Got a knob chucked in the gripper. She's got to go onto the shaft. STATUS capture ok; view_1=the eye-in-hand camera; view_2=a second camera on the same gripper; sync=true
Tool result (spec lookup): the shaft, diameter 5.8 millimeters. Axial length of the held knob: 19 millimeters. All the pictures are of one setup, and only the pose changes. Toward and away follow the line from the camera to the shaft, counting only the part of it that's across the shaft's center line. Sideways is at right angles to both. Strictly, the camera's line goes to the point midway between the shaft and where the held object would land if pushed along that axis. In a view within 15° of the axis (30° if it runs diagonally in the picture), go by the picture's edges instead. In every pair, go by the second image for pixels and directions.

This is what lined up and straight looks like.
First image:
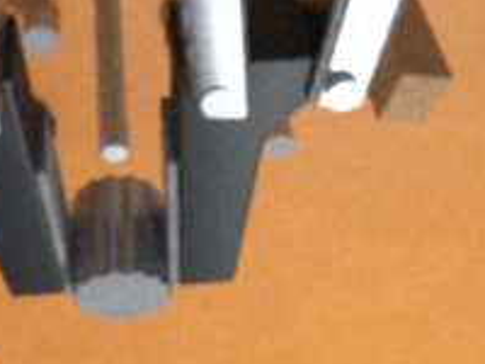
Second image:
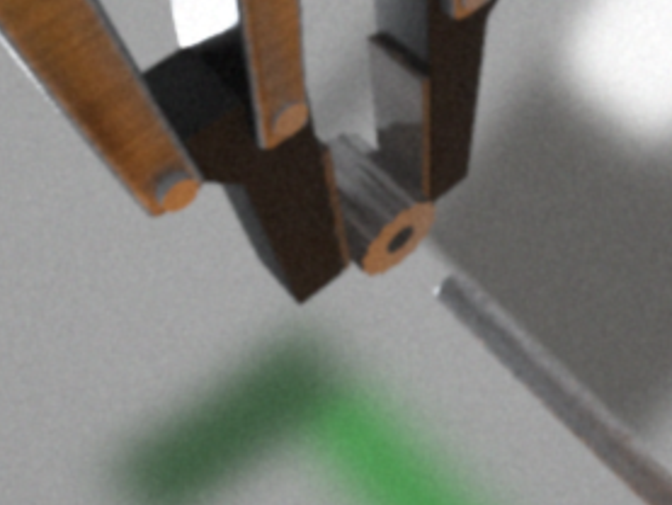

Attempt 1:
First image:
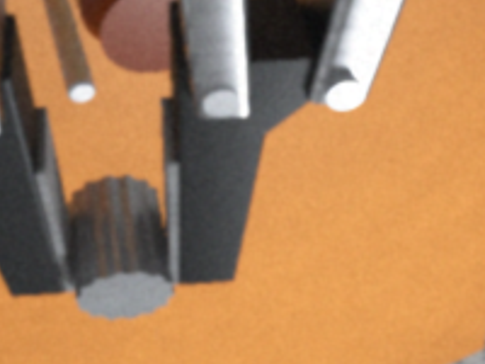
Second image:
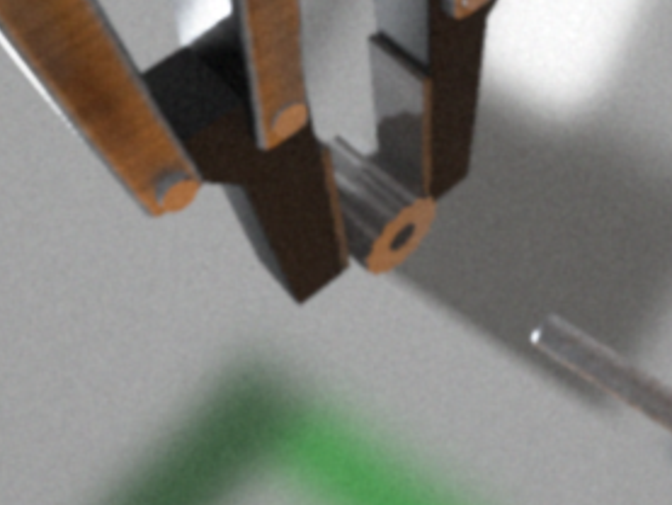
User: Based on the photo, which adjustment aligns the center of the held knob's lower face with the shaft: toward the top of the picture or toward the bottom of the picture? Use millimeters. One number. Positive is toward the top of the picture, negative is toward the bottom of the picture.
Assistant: 0.0

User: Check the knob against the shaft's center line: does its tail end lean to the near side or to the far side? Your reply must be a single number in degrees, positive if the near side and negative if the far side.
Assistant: -3

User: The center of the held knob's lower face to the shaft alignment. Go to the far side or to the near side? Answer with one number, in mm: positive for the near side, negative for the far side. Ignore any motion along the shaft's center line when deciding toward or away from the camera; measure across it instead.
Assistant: 0.0
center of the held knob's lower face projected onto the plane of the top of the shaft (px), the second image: (540, 326)

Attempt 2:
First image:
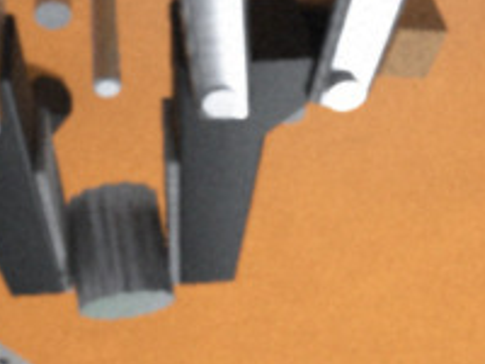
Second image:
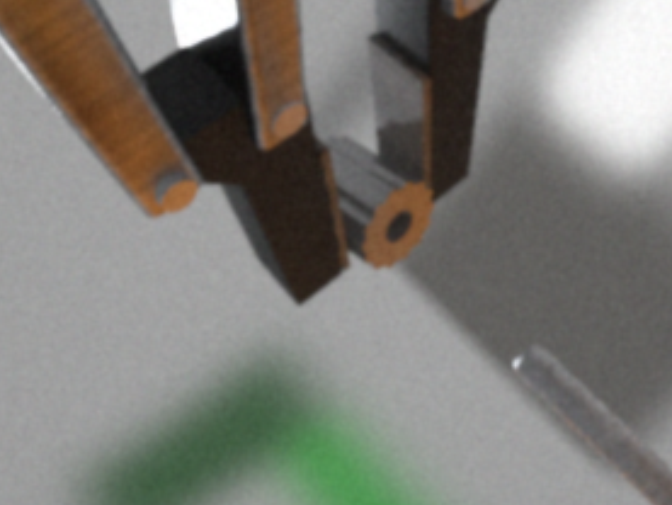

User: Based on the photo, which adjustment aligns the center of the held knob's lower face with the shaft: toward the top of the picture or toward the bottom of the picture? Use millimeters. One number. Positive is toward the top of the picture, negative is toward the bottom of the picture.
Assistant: -0.9

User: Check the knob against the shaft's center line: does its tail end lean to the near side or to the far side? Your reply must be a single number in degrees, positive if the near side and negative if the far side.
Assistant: -10

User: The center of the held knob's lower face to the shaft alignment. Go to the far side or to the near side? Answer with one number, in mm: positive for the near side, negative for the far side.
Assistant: -2.4
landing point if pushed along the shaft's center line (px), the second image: (526, 349)

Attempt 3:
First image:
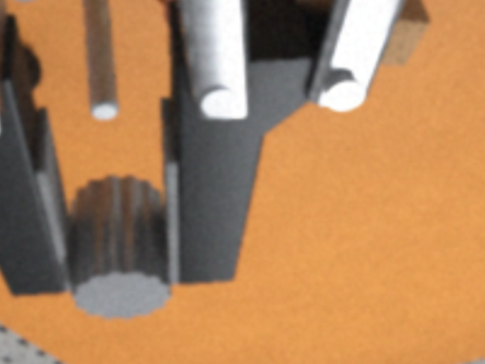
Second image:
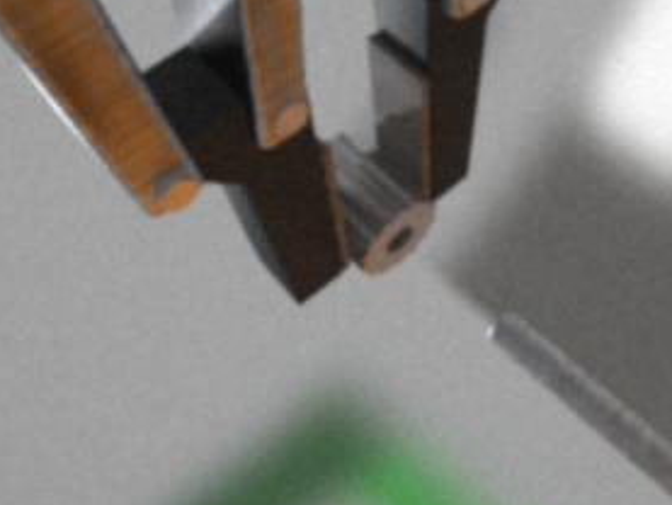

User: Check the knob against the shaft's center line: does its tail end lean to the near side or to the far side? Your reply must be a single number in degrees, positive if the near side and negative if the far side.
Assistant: 5

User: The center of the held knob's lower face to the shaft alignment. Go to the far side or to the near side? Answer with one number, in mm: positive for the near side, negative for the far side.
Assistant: -2.6
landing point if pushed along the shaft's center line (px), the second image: (494, 321)

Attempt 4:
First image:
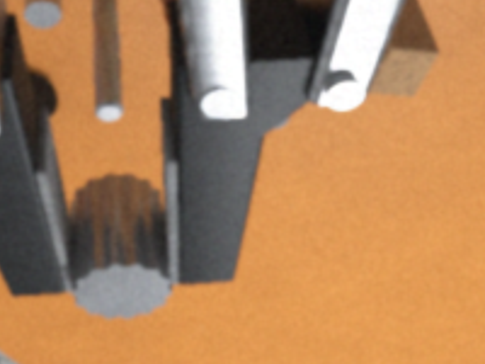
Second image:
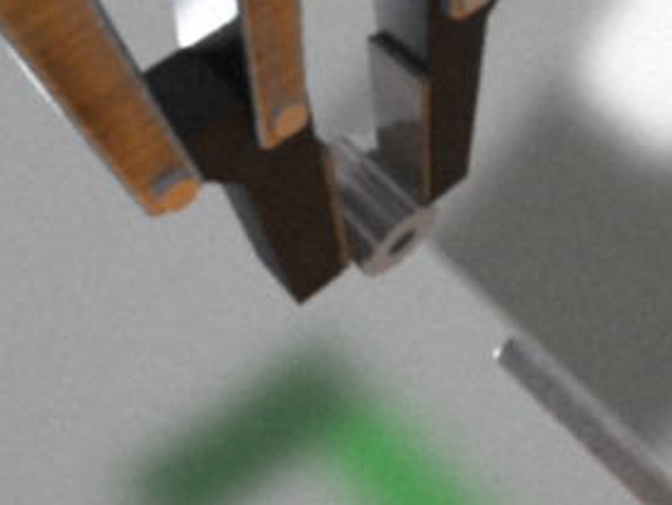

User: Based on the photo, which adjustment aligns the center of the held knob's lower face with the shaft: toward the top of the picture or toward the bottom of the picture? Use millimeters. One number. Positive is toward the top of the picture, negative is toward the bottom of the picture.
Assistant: -0.3

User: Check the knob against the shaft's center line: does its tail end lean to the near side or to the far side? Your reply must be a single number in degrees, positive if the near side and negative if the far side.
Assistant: 6

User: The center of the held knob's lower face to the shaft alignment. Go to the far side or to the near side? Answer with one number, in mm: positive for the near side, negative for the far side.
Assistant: -3.7
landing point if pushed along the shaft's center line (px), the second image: (502, 340)
